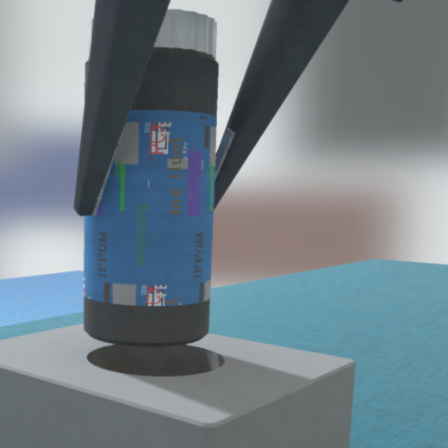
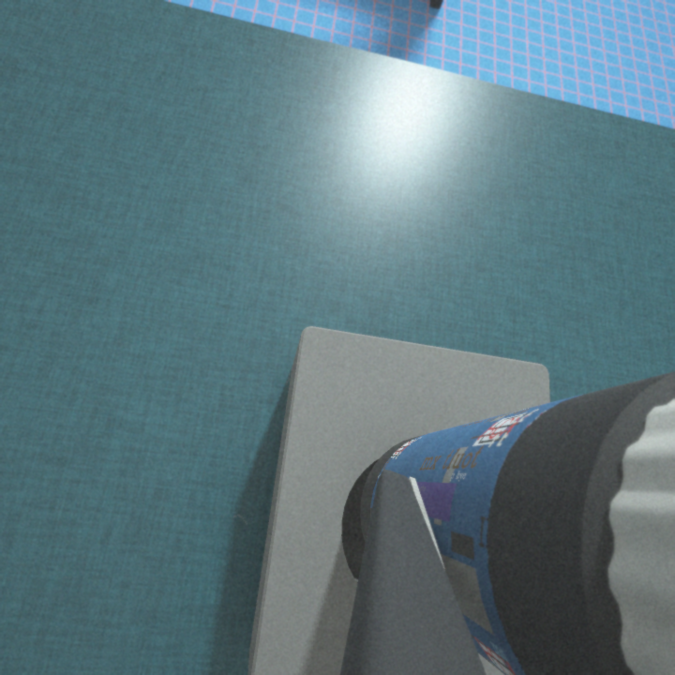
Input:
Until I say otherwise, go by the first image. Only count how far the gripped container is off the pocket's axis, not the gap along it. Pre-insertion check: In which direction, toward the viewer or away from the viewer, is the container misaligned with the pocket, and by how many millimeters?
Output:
Away from the viewer, 5 mm
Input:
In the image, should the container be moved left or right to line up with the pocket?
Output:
Right
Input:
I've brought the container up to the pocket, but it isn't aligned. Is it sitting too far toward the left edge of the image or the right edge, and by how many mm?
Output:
The left edge, 4 mm
